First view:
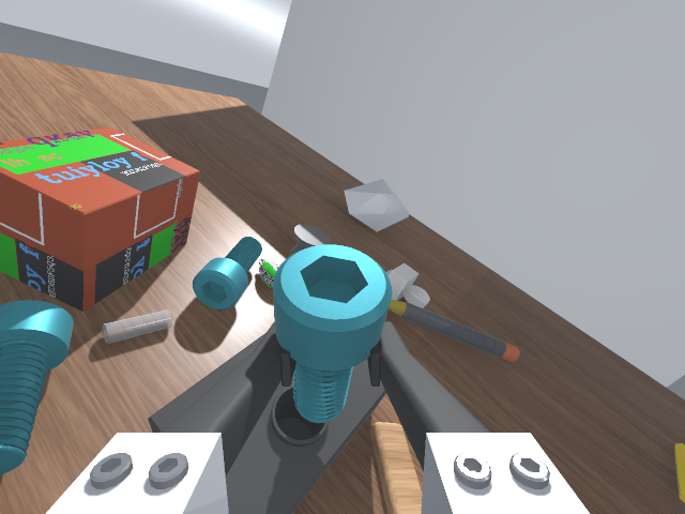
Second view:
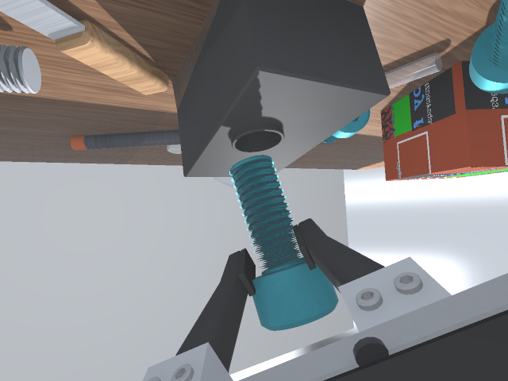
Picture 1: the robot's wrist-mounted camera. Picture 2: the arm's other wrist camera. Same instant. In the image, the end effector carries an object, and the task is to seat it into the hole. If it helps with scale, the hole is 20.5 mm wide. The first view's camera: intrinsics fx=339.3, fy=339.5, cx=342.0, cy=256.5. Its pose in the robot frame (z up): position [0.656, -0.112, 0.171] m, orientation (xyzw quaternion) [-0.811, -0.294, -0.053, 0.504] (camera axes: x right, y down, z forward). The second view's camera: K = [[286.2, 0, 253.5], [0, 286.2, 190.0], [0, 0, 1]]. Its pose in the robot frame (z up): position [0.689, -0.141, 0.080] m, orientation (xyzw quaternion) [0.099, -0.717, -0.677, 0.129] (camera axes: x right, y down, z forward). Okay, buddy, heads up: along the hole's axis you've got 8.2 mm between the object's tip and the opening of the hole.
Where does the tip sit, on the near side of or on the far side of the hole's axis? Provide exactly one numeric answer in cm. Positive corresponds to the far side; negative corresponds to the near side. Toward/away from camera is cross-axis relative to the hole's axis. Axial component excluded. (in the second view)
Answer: 0.3

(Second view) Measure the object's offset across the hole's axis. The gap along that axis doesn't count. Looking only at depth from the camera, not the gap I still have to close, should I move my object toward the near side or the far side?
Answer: Toward the near side.

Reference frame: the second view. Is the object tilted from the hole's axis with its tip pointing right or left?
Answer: left

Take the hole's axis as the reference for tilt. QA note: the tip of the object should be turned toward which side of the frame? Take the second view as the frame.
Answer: Right
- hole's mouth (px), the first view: (301, 411)
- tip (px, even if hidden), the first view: (319, 398)
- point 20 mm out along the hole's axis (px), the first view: (310, 388)
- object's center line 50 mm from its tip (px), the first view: (329, 313)
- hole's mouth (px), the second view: (258, 142)
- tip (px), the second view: (250, 164)
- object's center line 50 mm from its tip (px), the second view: (288, 279)
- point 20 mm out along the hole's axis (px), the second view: (266, 186)
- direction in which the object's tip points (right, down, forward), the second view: [-0.30, -0.92, 0.24]
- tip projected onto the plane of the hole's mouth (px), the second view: (247, 147)
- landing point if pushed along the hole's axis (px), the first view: (315, 407)
